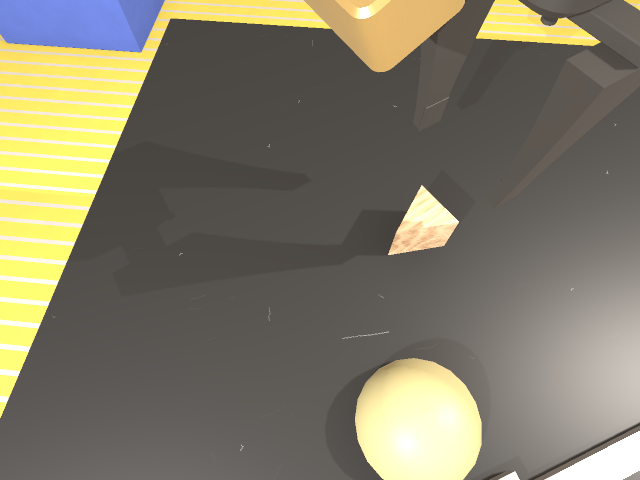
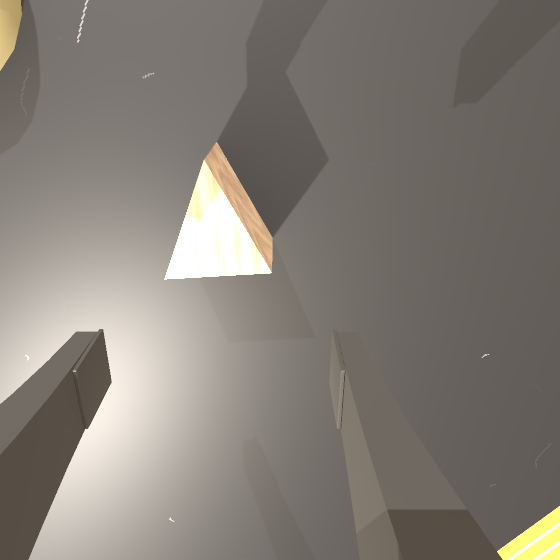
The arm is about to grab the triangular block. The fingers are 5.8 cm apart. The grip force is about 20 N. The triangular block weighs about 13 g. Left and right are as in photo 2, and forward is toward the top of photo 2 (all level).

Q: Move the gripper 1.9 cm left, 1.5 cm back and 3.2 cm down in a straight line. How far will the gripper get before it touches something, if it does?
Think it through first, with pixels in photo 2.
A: Path of the gripper's tip: [219, 356] to [174, 341]
Height above the table: 7.0 cm to 3.8 cm
Nothing is in the way.
Answer: All the way
